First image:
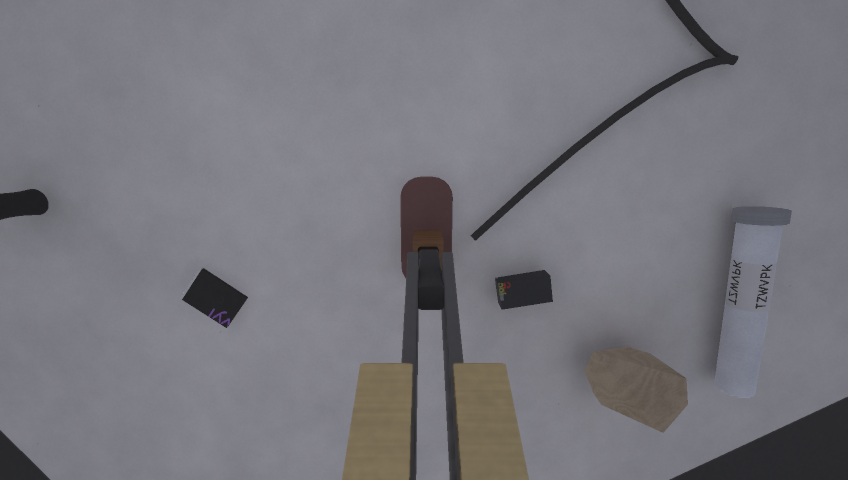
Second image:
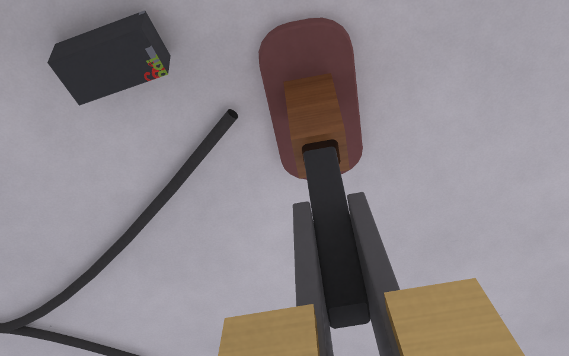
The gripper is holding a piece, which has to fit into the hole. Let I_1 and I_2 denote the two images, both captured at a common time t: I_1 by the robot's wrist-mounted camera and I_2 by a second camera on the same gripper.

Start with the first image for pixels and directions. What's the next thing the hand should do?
It's lined up and straight, so guide it straight in.
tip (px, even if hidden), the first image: [428, 258]
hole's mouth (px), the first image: [428, 256]
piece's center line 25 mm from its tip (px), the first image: [429, 274]
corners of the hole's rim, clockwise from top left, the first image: [417, 246], [438, 246], [438, 266], [417, 266]
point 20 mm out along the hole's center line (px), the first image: [428, 268]
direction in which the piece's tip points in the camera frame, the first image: [0.00, -0.22, 0.98]
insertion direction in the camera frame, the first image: [0.00, -0.22, 0.97]
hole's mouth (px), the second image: [321, 155]
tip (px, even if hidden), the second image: [320, 159]
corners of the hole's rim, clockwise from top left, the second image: [300, 144], [337, 138], [341, 165], [305, 171]
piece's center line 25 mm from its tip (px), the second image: [332, 225]
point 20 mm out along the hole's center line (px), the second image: [330, 205]
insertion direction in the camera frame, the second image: [-0.07, -0.68, 0.73]
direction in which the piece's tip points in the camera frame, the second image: [-0.07, -0.68, 0.73]
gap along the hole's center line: 2.0 mm
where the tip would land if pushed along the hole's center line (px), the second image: [319, 155]
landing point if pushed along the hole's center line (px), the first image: [428, 257]
